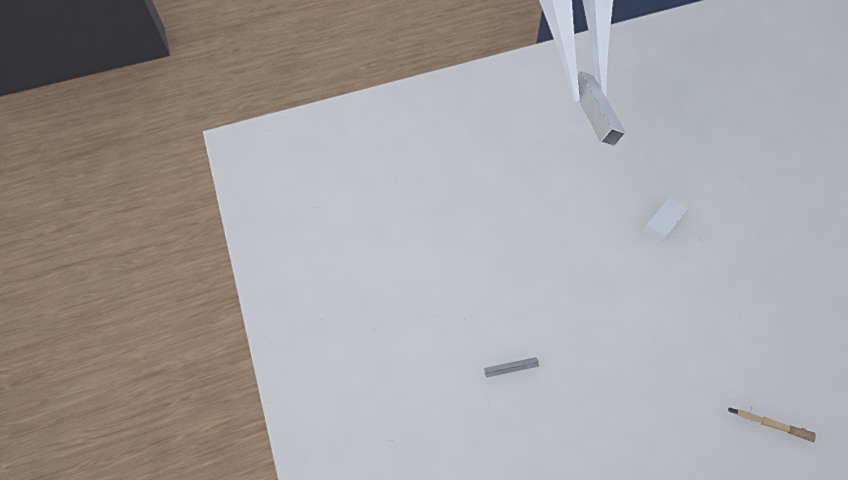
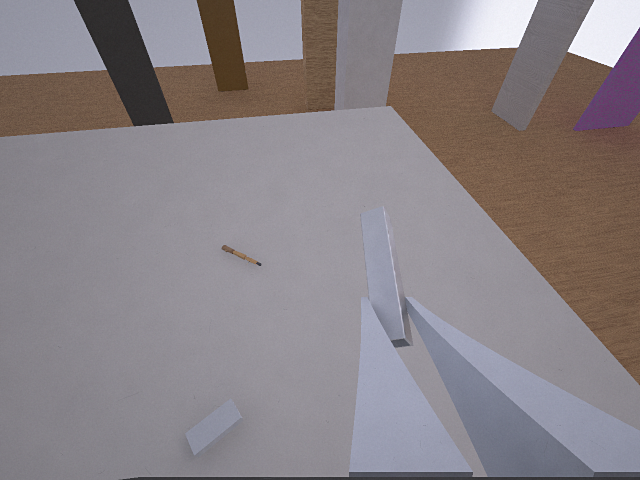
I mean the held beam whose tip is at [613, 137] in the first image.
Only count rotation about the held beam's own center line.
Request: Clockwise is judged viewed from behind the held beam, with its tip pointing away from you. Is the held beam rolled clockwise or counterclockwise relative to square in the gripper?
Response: Counterclockwise
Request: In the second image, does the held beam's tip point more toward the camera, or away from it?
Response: Away
